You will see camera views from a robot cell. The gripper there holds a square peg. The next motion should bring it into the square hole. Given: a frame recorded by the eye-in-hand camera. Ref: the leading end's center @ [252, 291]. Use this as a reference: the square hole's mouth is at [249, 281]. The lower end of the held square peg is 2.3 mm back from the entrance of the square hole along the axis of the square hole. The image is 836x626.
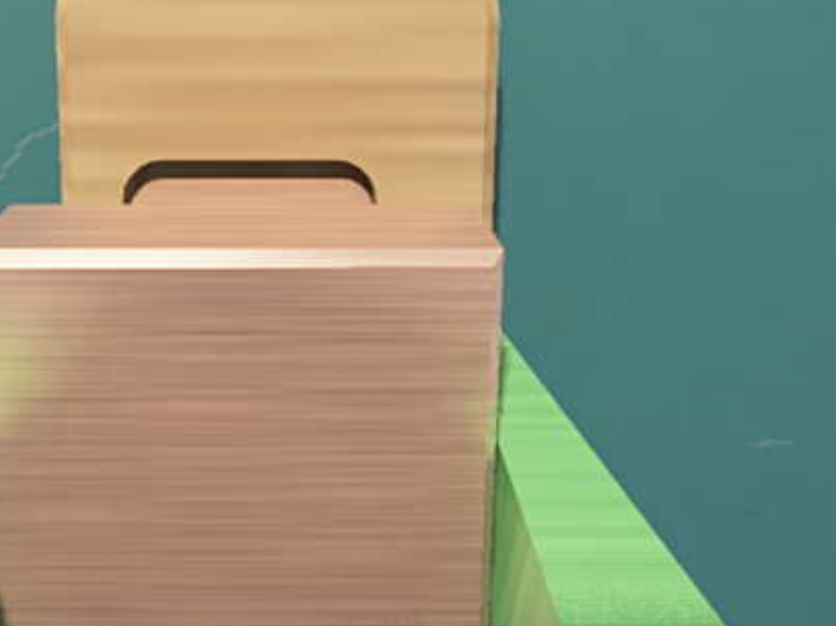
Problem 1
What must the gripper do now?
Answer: It's lined up and straight, so push it straight in.
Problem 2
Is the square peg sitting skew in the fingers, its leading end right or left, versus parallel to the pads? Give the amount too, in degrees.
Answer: 0 degrees
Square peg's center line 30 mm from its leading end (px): [241, 444]
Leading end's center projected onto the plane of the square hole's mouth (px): [253, 283]
